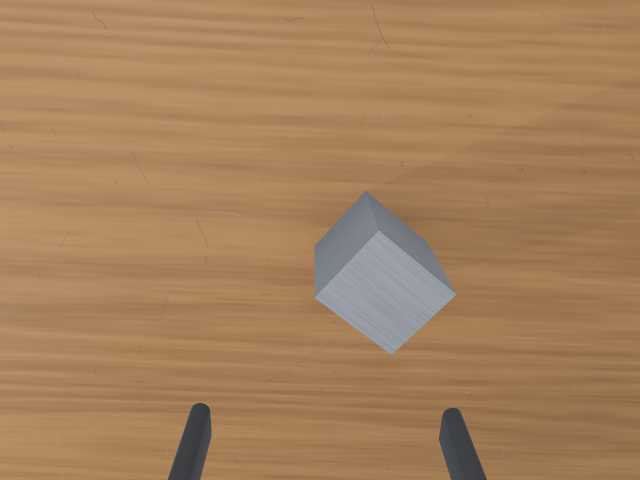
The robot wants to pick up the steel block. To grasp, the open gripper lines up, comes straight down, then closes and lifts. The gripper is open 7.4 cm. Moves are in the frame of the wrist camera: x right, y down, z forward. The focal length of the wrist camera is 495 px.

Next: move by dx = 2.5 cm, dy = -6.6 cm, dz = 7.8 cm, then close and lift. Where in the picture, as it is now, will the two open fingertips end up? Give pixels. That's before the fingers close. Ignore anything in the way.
(299, 224) and (452, 228)

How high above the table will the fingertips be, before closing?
1.9 cm

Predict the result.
It slips out as the fingers close.
